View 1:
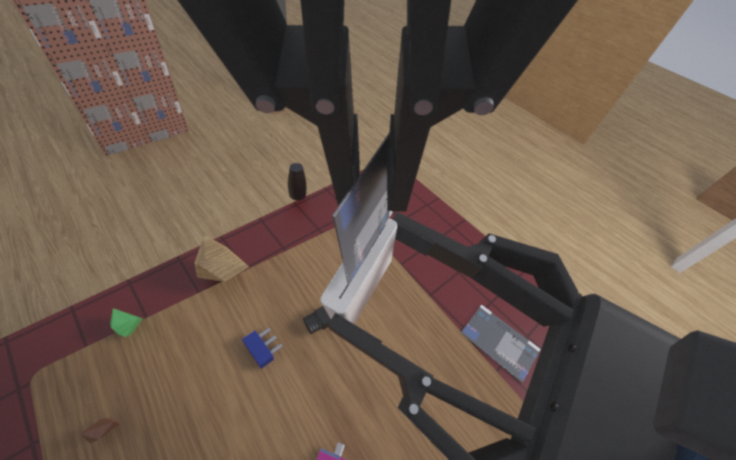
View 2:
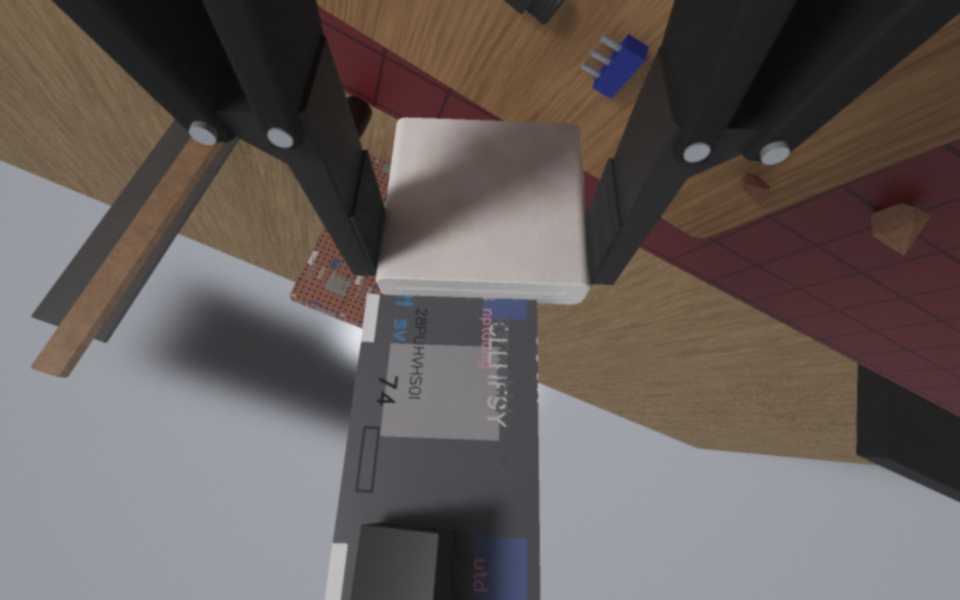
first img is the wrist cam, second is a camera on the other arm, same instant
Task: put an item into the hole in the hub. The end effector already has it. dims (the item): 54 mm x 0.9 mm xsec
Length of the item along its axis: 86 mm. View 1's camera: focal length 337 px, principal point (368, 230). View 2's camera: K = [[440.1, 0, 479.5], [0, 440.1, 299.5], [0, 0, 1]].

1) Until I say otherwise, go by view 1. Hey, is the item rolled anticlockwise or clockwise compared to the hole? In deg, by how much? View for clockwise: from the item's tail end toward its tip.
anticlockwise, 1 degree
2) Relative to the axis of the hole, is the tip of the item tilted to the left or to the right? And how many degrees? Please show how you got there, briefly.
Tip at (370, 246)
50 mm back along its center line: (371, 206)
If it were straight, that would be at (371, 206)
The difference has a component of 0.0 px to the right
At about 2.13 px/mm, that's 0.0 / 2.13 = 0.0 mm
Its tail end leans asin(0.0 / 50) = 0° that way
Answer: 0 degrees
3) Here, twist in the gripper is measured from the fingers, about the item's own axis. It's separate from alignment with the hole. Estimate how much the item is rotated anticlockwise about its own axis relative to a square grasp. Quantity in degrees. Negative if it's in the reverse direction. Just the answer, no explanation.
-28
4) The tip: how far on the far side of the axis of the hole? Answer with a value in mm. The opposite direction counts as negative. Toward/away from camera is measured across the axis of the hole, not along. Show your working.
View 1: tip at (370, 246), hole at (363, 259)
View 2: tip at (452, 297), hole at (479, 290)
Let g be the gap along the axis, d the offset away from view 1's camera, and s the offset to the right in view 1
s ≈ 4.8 mm
In view 1 it looks 7.6 mm out along the axis: 0.34 g + 0.94 d - 0.03 s = 7.6
In view 2 it looks 2.5 mm out along the axis: 0.92 g + 0.2 d - 0.33 s = 2.5
Solving: g = 2.9 mm, d = 7.2 mm
Answer: 7.2
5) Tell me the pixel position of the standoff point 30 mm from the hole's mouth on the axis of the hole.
(362, 240)
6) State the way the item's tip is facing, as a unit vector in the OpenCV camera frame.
[0.01, 0.42, 0.91]
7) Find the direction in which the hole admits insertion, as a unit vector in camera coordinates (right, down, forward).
[0.01, 0.42, 0.91]
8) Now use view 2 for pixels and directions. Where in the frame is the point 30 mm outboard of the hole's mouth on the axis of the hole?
(475, 383)
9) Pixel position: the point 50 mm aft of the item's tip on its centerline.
(441, 464)
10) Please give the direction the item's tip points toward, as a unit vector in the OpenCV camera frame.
[0.04, -0.93, 0.36]
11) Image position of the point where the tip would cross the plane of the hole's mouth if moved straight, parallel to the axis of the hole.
(452, 288)
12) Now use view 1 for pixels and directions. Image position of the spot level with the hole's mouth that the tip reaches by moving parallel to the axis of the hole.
(370, 248)
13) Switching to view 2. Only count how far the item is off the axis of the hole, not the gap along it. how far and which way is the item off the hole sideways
8.7 mm left
